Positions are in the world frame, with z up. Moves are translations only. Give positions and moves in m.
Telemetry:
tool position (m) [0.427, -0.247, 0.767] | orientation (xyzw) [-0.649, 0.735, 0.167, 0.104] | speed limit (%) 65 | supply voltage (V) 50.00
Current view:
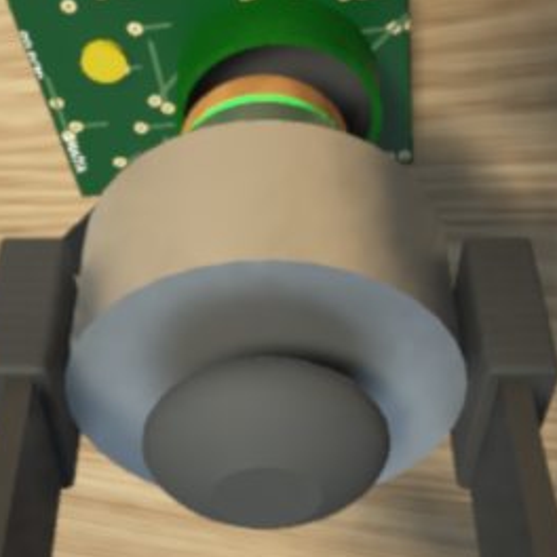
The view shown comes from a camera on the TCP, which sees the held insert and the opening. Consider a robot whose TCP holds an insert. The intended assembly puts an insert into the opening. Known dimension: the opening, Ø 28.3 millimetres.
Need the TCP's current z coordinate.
0.767 m
